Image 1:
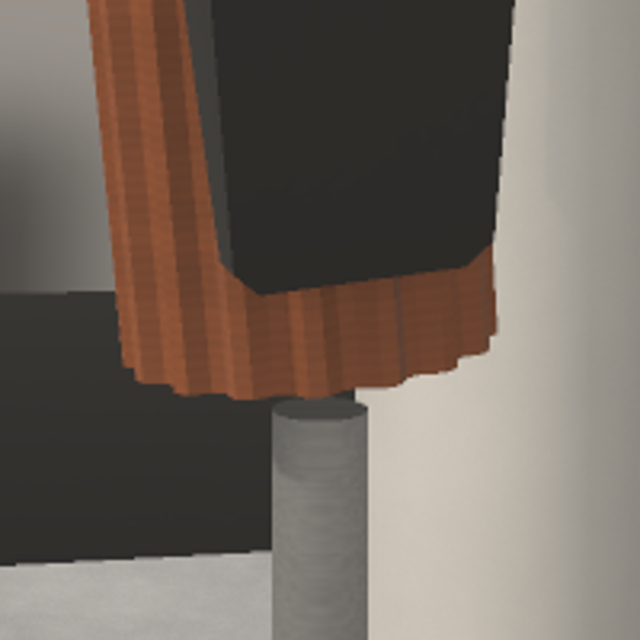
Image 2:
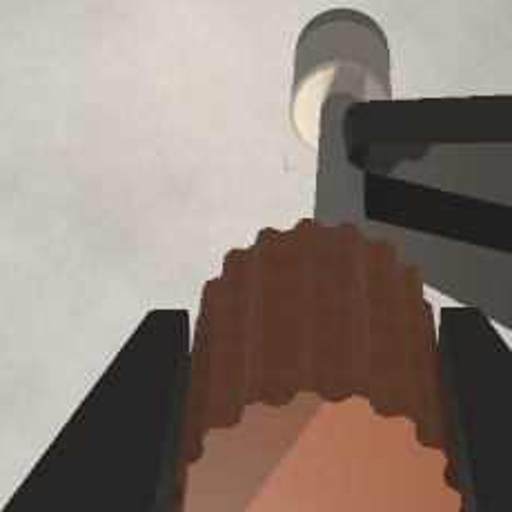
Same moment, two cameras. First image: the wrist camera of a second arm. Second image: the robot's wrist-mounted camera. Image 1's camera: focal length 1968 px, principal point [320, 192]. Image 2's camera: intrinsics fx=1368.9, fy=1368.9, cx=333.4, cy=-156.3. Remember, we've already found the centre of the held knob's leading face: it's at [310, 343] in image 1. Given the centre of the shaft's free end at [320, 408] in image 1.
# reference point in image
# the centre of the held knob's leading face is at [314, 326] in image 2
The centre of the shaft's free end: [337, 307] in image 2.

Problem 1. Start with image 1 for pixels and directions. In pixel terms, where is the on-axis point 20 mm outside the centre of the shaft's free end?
[320, 44]
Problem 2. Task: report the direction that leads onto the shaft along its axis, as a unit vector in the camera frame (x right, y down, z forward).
[0.00, 0.99, 0.14]
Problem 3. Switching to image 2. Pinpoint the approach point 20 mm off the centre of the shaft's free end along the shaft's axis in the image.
[335, 436]
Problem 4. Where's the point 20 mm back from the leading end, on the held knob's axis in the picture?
[315, 483]
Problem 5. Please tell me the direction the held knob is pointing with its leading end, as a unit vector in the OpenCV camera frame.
[-0.02, -0.23, 0.97]
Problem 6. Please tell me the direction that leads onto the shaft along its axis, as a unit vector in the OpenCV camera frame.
[0.01, -0.15, 0.99]
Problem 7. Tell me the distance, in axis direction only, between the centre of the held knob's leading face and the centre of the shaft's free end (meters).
0.0032 m
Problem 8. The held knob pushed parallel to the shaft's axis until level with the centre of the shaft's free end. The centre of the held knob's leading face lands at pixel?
[315, 308]
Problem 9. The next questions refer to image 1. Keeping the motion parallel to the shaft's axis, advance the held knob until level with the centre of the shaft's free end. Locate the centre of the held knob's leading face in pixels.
[310, 400]
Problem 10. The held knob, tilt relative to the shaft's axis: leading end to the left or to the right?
right
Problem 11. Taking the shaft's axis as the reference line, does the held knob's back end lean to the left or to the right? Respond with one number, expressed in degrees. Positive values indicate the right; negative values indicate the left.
-4
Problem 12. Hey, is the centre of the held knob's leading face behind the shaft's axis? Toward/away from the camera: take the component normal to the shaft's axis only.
yes
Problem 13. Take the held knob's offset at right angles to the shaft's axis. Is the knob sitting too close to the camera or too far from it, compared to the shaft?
Too far
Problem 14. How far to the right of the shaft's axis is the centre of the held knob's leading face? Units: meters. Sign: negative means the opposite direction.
-0.0005
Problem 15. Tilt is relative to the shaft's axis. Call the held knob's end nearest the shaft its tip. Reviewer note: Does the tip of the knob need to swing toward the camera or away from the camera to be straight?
The tip needs to swing 3° toward the camera.
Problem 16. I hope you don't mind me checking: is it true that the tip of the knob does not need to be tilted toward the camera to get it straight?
No
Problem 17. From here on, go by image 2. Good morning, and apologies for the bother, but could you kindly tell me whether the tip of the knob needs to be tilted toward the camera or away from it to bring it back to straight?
Away
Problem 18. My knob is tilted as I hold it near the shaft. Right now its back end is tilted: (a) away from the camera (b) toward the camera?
a
